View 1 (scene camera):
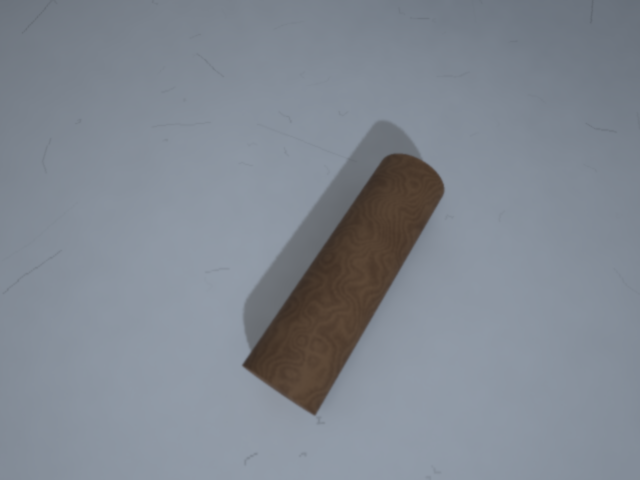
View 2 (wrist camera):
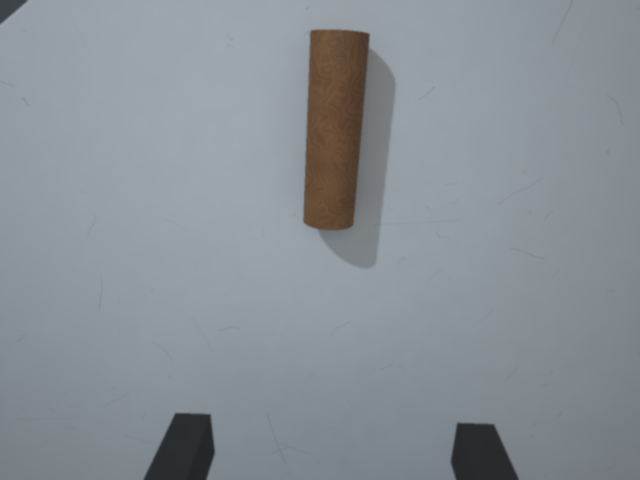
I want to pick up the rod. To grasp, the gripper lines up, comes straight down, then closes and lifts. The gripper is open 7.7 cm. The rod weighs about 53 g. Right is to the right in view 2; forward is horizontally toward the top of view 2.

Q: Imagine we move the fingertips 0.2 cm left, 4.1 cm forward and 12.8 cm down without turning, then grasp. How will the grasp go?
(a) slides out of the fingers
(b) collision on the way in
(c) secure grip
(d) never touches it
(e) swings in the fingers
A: d
